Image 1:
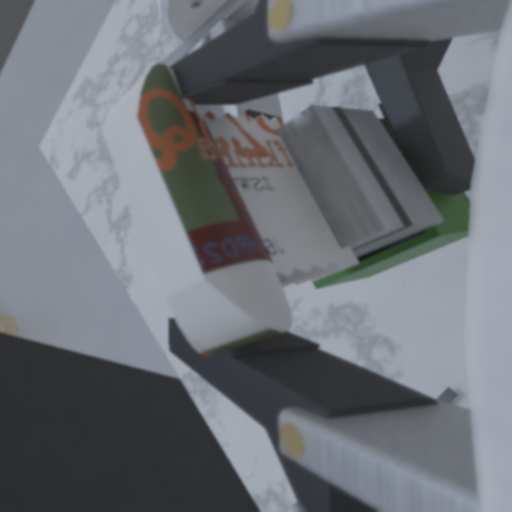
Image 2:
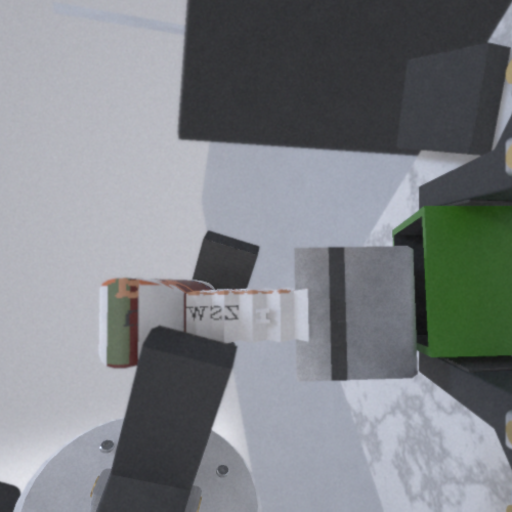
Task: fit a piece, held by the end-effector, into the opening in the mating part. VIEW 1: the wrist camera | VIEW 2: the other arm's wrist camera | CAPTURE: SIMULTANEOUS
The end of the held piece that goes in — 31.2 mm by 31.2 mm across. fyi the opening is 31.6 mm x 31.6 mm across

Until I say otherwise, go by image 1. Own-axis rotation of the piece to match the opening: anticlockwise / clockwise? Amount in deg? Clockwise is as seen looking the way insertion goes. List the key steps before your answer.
Across its tip, its midline runs from x=324, y=146 to x=381, y=244
Matched to the opening, that would run from x=323, y=147 to x=383, y=243
So it's rolled about 2° clockwise
Answer: Anticlockwise, 2 degrees
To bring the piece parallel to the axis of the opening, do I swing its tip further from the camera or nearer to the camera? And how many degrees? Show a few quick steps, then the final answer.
Tip at x=352, y=193
50 mm back along its center line: x=228, y=200
If it were straight, that would be at x=228, y=200
The difference has a component of 0.1 px nearer to the camera
At about 3.84 px/mm, that's 0.1 / 3.84 = 0.0 mm
Its tail end leans asin(0.0 / 50) = 0° that way
Answer: 0 degrees
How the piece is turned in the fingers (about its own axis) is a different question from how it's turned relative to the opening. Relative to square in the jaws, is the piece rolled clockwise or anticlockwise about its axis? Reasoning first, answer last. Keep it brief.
Across its tip, its midline runs from x=324, y=146 to x=381, y=244
Square in the fingers, that would run from x=350, y=137 to x=353, y=248
So it's rolled about 28° anticlockwise
Answer: Anticlockwise
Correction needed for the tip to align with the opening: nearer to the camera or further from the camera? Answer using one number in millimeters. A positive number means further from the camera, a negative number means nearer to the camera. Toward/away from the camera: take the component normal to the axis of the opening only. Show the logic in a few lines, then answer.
Image 1: tip at x=352, y=193, opening at x=336, y=206
Image 2: tip at x=400, y=307, opening at x=408, y=282
Let g be the gap along the axis, d the offset away from image 1's camera, and s the offset downward in image 1
s ≈ -3.3 mm
In image 1 it looks -3.9 mm out along the axis: 0.48 g + 0.88 d + 0.02 s = -3.9
In image 2 it looks 2.4 mm out along the axis: 0.97 g - 0.1 d + 0.23 s = 2.4
Solving: g = 2.7 mm, d = -5.8 mm
Answer: 5.8
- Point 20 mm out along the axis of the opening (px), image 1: x=294, y=209
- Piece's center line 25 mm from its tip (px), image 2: x=309, y=309
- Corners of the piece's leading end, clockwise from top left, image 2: x=387, y=257, x=412, y=249, x=417, y=374, x=390, y=353
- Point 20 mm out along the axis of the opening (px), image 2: x=336, y=284
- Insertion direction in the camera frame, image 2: [1.00, -0.02, 0.03]
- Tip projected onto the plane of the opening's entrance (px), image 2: x=410, y=307
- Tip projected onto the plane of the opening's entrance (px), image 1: x=357, y=192
